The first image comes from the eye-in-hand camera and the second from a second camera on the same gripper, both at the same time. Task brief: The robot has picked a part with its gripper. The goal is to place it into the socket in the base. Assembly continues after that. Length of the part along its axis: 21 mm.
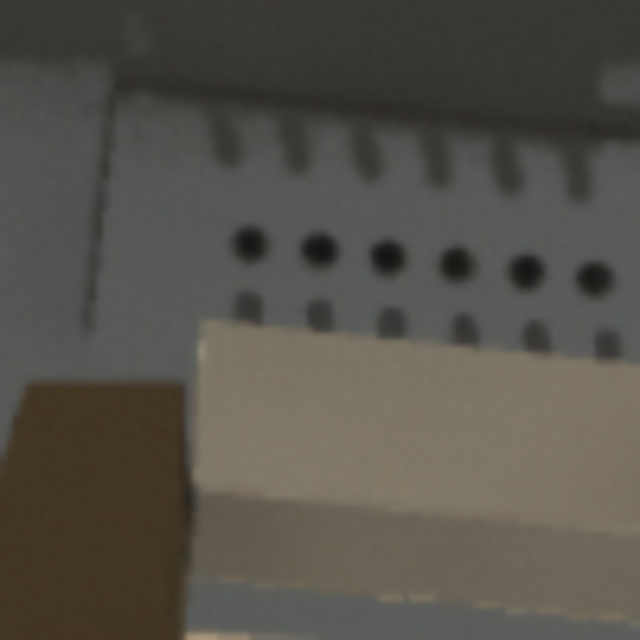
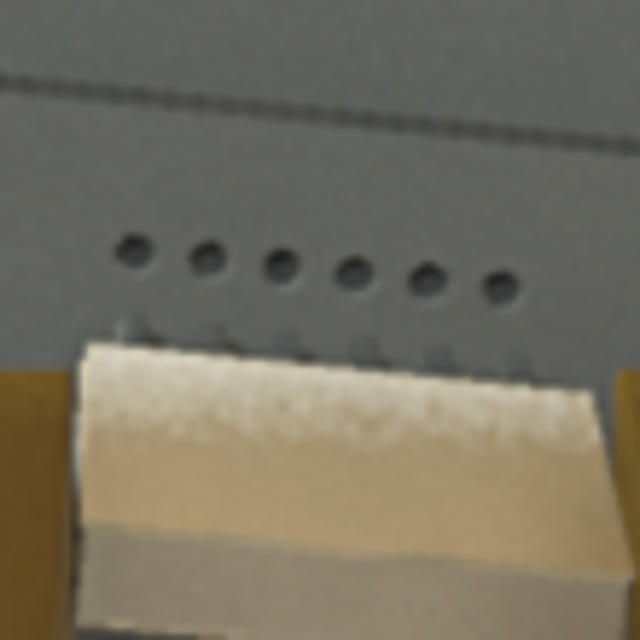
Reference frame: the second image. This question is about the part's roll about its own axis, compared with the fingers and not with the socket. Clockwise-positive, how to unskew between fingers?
-6°
